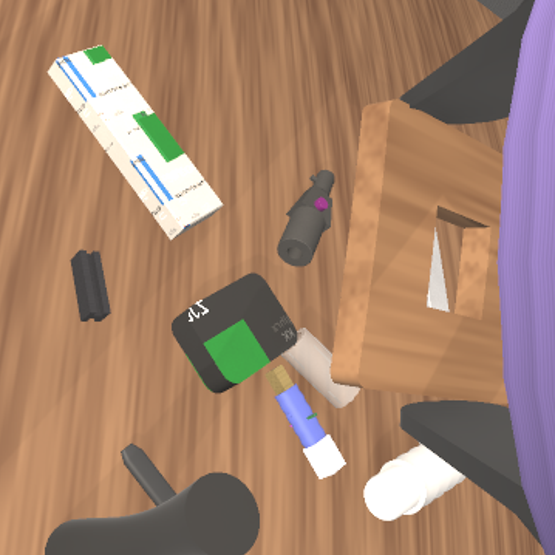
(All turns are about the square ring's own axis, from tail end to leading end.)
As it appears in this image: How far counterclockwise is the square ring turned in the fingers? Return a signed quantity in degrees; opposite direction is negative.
-10.7
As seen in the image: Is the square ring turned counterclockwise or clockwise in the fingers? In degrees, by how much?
Clockwise, 10.7 degrees
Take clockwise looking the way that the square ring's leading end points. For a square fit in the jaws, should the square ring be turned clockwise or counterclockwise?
Counterclockwise
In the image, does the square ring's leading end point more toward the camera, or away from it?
Away
